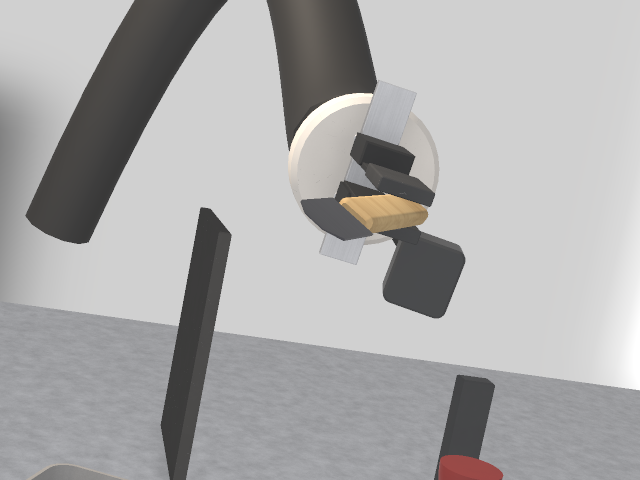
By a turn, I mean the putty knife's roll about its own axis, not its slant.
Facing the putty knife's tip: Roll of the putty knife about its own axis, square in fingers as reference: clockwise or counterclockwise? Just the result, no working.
clockwise
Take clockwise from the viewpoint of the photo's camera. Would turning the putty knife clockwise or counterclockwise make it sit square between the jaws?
counterclockwise
